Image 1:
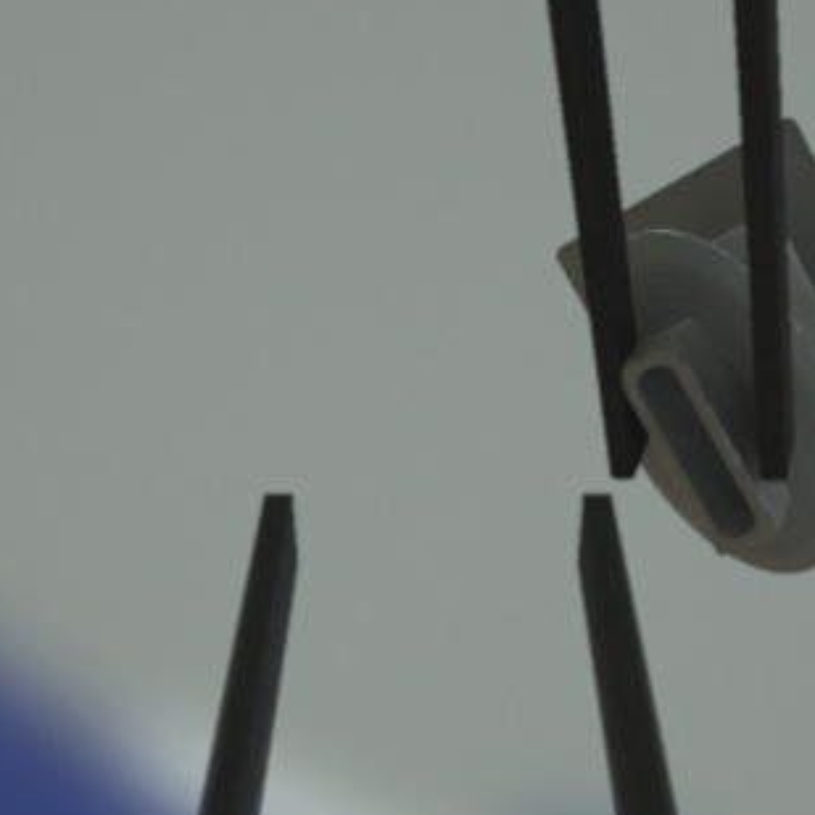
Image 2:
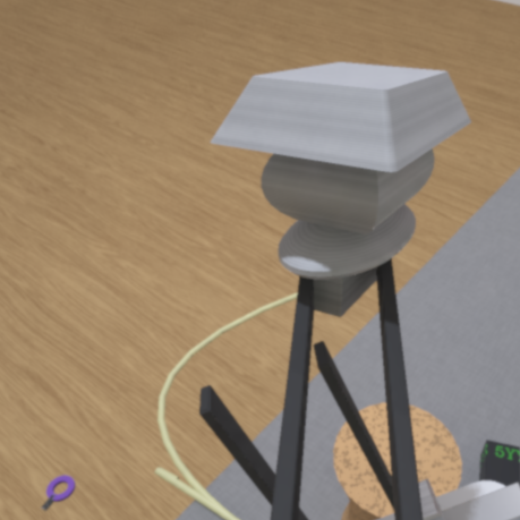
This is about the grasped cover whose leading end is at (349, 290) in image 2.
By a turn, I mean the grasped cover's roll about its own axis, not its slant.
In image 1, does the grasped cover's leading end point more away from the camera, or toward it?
Toward
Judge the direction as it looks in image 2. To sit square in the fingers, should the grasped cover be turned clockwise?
No
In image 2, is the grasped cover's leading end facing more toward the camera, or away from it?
Away
